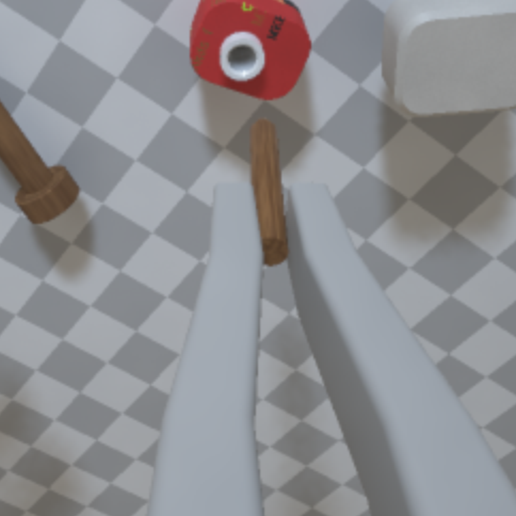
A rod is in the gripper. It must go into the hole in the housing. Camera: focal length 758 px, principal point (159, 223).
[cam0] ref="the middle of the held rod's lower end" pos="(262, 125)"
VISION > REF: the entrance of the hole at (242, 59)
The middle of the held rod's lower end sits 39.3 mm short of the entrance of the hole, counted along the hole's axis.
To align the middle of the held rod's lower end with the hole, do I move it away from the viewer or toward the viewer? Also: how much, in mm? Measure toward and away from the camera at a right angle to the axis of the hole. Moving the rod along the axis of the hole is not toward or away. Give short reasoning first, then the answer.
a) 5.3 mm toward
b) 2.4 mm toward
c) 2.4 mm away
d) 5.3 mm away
Tip at (262, 125), hole at (242, 59)
Gap along the axis ≈ 39.3 mm
Pushed straight in, it lands at (253, 72)
Its miss has a component of 14.9 px away from the viewer
Scale that way ≈ 2.83 px/mm
Offset = 14.9 / 2.83 = 5.3 mm
So: a
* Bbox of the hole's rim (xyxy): [228, 46, 256, 73]
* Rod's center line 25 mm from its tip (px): (265, 167)
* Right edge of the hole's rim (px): (256, 57)
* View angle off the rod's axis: 26 deg
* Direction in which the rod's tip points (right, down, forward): [0.08, -0.55, 0.83]
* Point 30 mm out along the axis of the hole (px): (247, 97)
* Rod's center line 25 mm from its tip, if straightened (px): (269, 167)
